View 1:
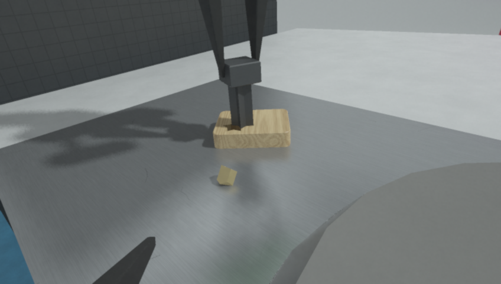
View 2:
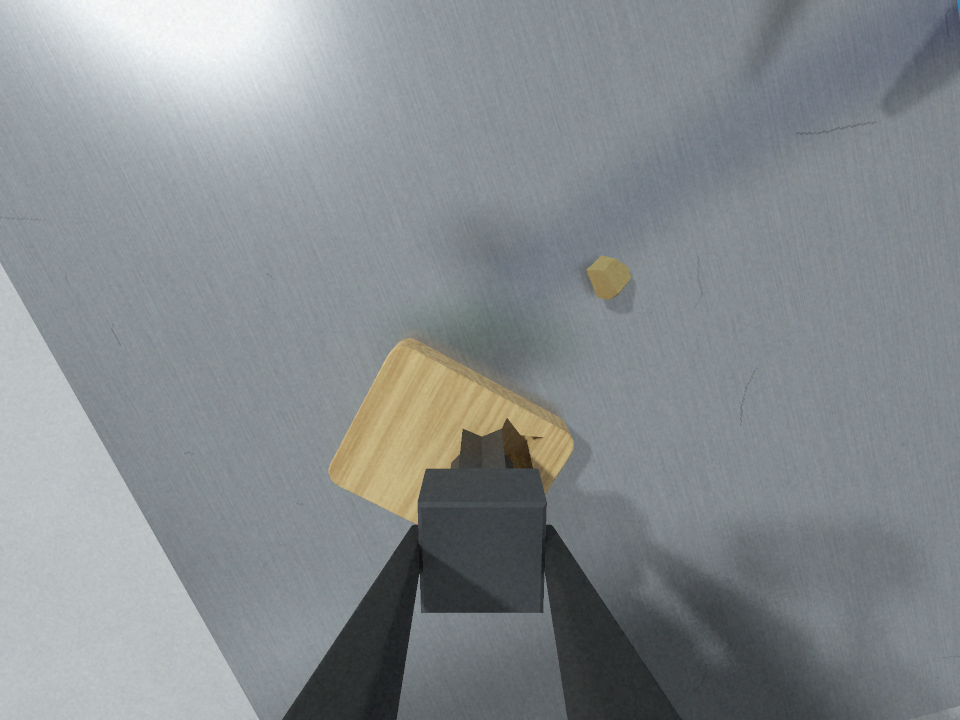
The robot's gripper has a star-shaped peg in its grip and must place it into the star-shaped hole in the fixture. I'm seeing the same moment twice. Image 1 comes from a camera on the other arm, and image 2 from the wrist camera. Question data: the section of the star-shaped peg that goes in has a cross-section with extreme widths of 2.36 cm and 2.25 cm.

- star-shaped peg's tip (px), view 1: (243, 123)
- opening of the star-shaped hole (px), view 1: (234, 126)
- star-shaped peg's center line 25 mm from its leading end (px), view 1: (241, 101)
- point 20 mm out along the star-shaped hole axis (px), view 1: (232, 108)
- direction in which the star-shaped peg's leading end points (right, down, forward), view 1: [0.06, 0.88, 0.47]
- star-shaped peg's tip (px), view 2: (482, 453)
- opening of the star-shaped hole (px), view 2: (510, 451)
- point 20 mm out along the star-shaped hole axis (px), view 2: (514, 475)
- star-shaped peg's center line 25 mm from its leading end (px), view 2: (482, 484)
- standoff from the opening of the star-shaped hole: 0.2 mm
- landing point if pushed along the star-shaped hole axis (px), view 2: (482, 453)
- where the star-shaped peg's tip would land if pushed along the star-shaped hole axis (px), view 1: (243, 123)
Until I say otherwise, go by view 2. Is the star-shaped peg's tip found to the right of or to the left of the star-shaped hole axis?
left
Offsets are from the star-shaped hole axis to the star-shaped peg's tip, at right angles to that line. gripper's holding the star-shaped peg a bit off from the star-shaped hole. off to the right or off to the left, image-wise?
to the left
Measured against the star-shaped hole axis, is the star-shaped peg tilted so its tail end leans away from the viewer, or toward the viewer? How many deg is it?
0°
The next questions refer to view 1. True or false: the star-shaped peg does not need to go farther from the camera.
True
